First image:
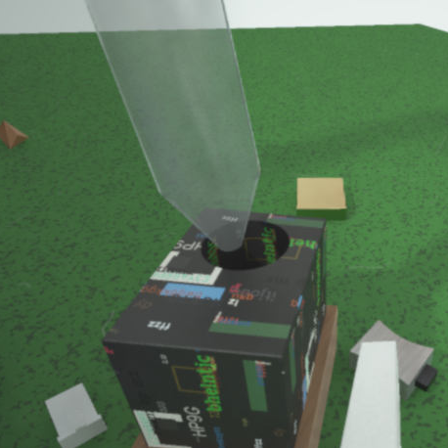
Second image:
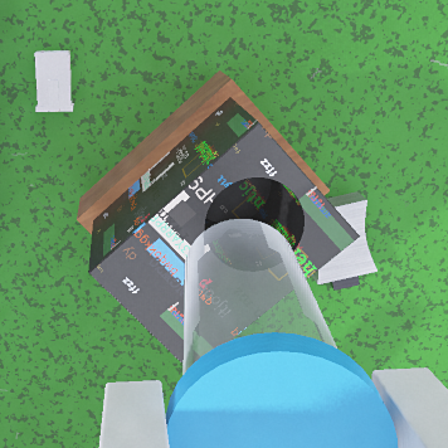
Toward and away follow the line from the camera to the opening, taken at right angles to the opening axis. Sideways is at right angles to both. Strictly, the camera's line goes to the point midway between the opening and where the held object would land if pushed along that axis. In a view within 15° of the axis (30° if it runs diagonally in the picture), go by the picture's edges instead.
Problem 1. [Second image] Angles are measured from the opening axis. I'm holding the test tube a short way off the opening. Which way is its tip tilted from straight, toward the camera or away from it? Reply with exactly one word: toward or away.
away

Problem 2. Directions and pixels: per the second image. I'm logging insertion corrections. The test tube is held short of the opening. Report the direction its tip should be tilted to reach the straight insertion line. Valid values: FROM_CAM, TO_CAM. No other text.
TO_CAM

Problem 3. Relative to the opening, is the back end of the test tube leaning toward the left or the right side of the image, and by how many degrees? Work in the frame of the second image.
Toward the left side, 4 degrees

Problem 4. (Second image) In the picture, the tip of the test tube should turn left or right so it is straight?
left

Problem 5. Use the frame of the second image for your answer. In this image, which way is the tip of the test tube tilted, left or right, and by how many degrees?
Right, 4 degrees

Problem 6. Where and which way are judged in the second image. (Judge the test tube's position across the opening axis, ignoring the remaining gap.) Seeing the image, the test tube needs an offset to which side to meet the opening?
The right

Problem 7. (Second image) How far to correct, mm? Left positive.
-7.5 mm

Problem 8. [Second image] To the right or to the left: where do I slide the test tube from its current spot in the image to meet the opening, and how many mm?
To the right, 7.5 mm
